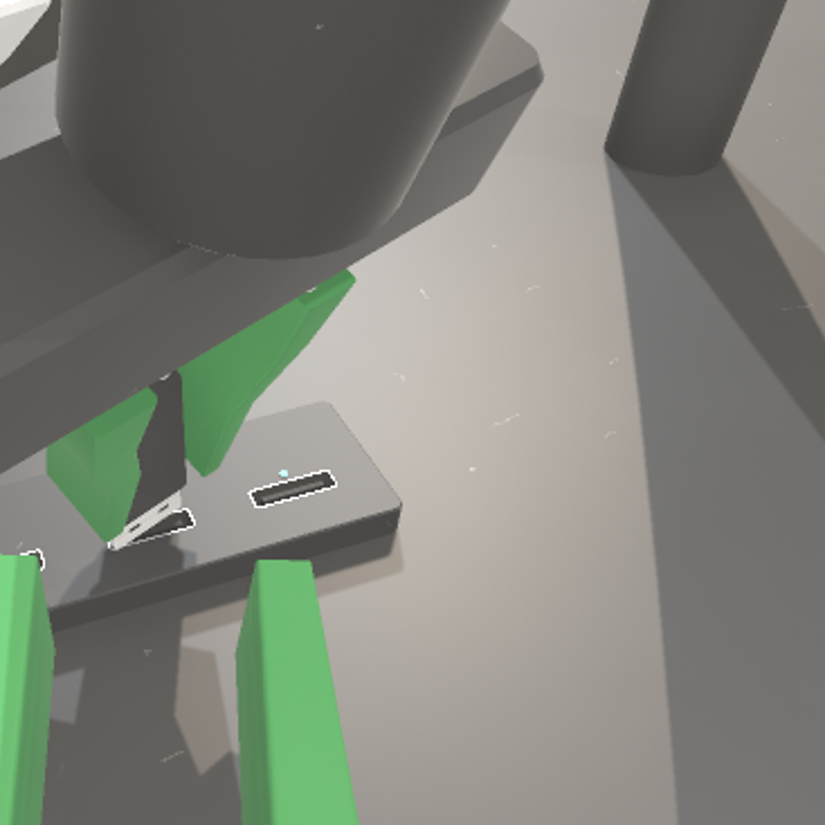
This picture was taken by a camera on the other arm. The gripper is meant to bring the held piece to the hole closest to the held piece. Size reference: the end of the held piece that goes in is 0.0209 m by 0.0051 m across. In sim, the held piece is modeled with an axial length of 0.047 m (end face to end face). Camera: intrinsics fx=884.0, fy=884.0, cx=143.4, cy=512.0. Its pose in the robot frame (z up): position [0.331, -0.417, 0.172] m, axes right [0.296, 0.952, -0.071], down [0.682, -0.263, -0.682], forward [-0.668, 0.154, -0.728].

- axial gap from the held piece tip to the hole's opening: 1.5 mm
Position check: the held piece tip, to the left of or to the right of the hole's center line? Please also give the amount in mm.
1.4 mm left
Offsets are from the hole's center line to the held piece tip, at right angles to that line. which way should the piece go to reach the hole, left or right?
right
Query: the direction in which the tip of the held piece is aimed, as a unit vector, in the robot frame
[0.00, 0.00, -1.00]
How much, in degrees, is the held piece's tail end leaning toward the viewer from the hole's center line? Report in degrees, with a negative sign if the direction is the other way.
0
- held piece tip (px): (143, 523)
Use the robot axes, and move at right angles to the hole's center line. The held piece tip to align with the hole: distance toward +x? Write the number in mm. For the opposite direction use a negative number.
1.1
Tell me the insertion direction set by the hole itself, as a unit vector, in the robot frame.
[0.00, 0.00, -1.00]
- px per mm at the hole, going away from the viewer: 3.0
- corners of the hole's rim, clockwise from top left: (104, 532), (187, 509), (194, 525), (111, 549)
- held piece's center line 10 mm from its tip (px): (140, 494)
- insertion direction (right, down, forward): [0.07, 0.68, 0.73]
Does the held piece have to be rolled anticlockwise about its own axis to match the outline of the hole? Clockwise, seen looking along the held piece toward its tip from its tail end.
no
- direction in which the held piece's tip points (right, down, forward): [0.07, 0.68, 0.73]
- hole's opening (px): (149, 528)
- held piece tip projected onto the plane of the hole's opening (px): (143, 527)
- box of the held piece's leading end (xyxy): [104, 496, 181, 550]
